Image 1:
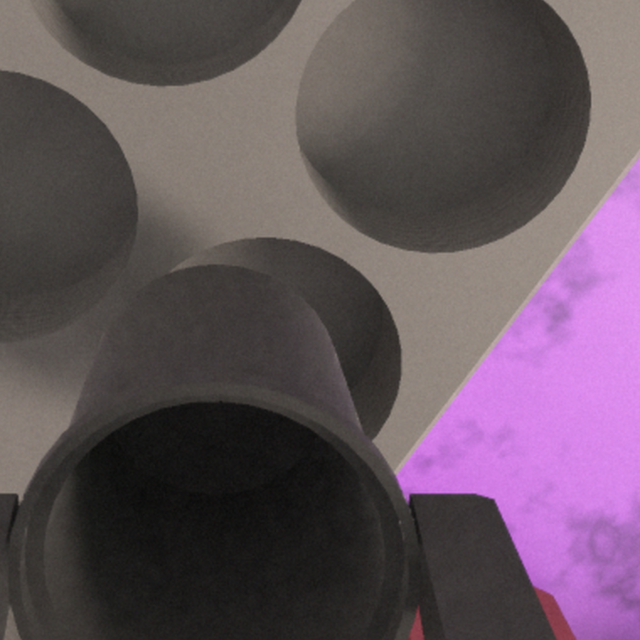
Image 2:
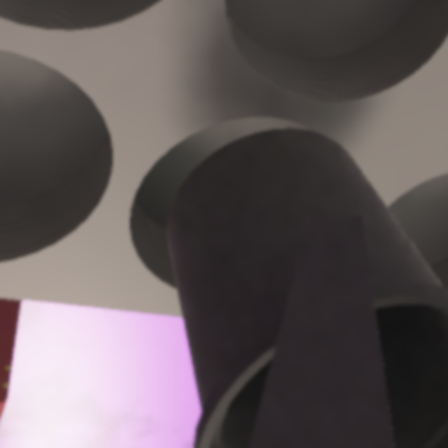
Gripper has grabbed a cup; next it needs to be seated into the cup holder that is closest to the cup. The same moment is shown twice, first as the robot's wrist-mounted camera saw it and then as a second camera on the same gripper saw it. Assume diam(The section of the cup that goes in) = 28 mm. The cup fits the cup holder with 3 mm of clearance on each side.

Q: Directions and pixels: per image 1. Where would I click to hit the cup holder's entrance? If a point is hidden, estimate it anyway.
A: (263,368)
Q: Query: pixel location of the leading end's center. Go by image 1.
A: (215,383)
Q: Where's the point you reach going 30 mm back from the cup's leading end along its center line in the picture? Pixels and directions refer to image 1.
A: (214,543)
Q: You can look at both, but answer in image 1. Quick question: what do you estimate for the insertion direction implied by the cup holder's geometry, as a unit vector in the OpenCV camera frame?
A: [0.00, -0.22, 0.97]
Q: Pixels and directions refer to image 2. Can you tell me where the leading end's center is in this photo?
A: (269,215)
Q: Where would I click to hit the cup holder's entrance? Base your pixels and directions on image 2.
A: (246,213)
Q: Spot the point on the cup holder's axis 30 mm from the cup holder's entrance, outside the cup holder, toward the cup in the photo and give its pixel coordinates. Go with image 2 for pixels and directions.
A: (288,374)
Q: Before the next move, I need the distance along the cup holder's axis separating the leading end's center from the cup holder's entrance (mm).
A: 8.6 mm
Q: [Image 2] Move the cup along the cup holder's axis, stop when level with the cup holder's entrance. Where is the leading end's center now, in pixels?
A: (258,178)
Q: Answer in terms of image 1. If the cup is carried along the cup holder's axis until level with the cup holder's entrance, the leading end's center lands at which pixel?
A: (215,346)
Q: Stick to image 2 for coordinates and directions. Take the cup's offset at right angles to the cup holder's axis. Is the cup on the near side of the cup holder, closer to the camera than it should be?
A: Yes
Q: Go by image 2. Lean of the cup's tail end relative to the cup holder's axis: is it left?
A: no
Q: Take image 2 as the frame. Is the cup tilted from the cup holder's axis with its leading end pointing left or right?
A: left
